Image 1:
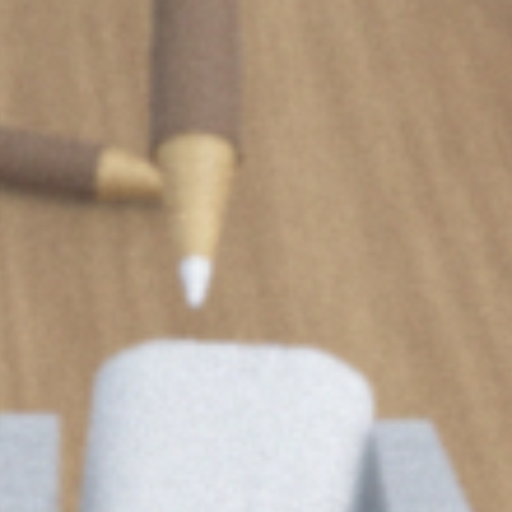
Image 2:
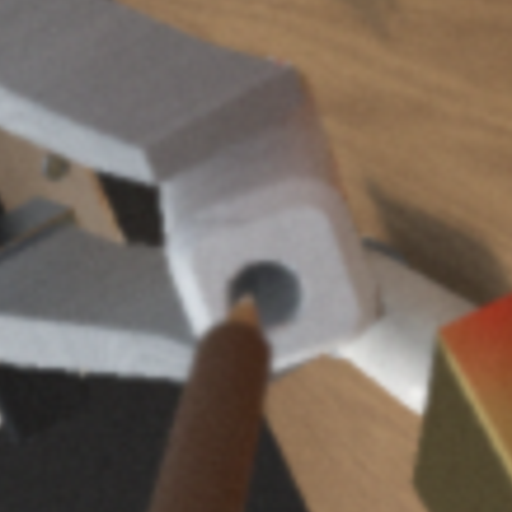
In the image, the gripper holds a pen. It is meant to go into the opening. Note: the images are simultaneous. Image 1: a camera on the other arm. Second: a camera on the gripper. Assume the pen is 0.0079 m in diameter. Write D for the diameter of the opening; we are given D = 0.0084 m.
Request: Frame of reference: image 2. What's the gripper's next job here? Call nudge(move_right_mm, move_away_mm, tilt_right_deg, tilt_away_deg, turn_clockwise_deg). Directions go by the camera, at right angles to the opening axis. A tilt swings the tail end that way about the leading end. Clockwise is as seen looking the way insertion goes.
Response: nudge(1.8, 4.1, 9, 3, 0)
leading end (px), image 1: (195, 304)
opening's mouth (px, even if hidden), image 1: (242, 395)
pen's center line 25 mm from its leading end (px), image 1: (195, 54)
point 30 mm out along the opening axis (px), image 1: (264, 120)
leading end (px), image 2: (248, 298)
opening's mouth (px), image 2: (265, 297)
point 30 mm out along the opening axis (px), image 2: (290, 426)
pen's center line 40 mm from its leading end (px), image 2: (204, 478)
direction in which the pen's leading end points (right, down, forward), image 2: [0.16, -0.52, 0.84]
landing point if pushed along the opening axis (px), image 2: (242, 267)
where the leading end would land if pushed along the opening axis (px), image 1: (187, 384)
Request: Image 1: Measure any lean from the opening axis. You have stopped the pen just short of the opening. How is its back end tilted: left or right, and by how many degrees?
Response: Left, 5°
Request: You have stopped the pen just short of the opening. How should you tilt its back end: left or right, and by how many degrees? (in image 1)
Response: Right, 5°
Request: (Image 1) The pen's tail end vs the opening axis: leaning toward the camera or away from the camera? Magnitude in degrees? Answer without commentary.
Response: toward, 9°
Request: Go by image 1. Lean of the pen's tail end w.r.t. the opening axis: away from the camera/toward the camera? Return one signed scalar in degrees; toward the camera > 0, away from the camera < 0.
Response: +9
